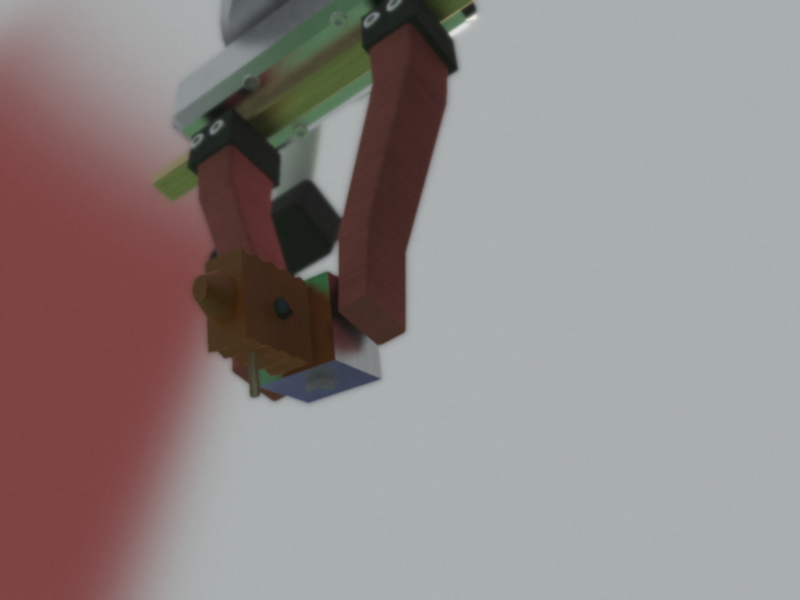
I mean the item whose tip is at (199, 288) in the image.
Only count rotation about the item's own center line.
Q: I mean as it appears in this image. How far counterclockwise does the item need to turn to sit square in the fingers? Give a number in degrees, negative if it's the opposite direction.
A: +9
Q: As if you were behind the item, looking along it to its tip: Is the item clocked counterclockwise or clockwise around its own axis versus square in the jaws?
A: Counterclockwise
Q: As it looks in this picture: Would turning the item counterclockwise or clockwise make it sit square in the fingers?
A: Counterclockwise
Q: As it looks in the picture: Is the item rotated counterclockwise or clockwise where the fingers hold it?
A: Clockwise
